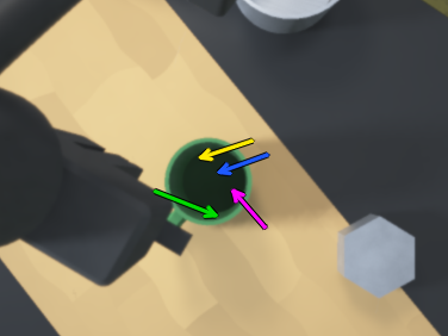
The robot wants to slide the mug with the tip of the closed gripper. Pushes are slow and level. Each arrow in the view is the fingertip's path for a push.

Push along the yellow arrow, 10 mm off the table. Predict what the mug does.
It slides, and turns counterclockwise by about 35° (seen from above).
